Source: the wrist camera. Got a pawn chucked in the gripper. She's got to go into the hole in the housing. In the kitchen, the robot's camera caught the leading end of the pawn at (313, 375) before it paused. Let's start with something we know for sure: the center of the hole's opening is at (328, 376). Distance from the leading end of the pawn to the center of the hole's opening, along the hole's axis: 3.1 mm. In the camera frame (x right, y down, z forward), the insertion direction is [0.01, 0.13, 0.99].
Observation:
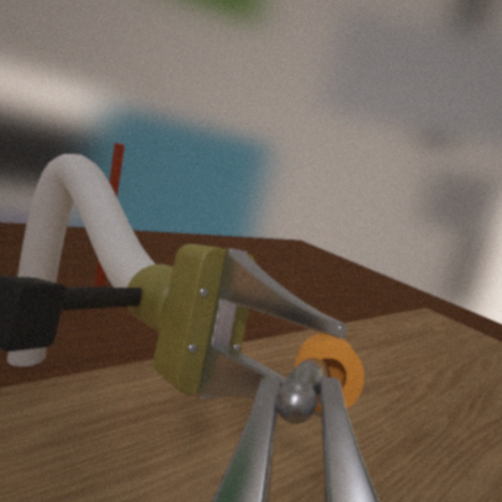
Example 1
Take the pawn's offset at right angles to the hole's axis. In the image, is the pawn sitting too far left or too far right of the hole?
Left
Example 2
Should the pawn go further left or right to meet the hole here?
right
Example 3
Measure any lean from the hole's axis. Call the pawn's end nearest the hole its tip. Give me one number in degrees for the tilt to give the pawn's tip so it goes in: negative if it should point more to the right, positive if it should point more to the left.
+11°
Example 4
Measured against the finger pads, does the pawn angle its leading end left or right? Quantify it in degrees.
11° right
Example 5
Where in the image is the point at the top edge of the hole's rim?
(328, 358)
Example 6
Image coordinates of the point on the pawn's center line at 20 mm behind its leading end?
(303, 390)
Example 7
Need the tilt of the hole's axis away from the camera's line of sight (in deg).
14
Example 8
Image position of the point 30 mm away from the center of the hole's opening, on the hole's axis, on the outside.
(334, 400)
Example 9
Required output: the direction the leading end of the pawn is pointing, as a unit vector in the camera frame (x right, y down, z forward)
[0.19, 0.12, 0.97]
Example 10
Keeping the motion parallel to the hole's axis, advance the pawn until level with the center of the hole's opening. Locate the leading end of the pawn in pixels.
(313, 373)
